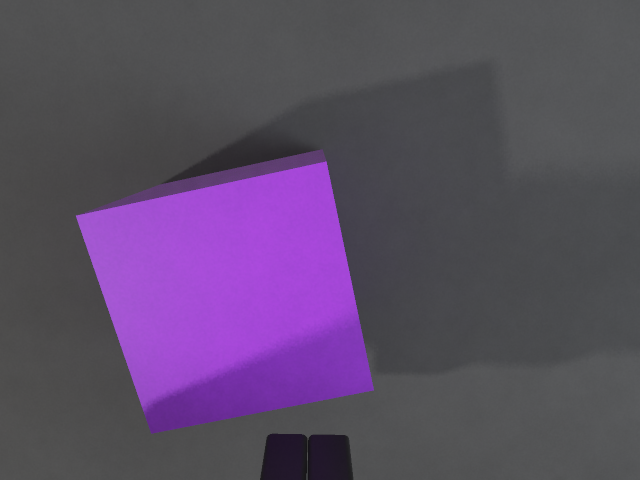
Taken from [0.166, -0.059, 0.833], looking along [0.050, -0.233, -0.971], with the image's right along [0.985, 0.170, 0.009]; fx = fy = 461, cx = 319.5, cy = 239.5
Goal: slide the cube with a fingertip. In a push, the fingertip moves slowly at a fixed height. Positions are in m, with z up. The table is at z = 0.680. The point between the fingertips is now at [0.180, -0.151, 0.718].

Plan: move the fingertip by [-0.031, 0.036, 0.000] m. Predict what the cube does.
It slides, and turns clockwise by about 20° (seen from above).

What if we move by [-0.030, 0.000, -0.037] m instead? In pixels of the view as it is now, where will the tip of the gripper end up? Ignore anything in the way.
[229, 376]

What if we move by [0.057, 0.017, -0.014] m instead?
[494, 405]
